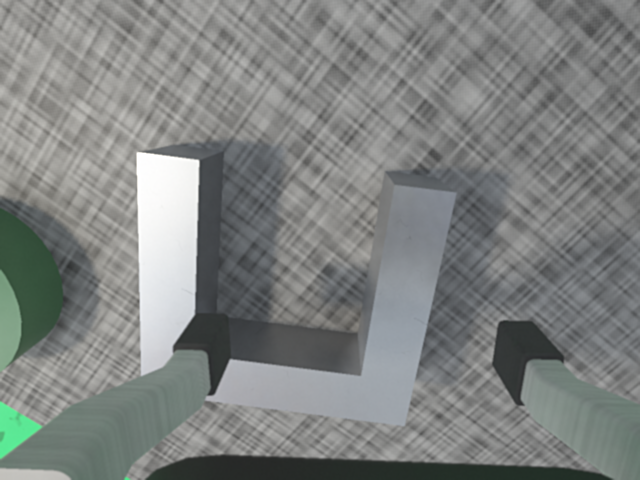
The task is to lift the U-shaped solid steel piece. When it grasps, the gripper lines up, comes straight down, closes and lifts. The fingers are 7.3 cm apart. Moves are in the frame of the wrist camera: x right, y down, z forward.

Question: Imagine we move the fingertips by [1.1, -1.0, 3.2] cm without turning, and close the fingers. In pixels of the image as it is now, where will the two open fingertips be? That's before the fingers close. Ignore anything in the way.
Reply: [279, 286] and [487, 291]

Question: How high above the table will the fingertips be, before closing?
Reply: 0.7 cm

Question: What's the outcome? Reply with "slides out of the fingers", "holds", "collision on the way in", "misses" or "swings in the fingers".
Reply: holds
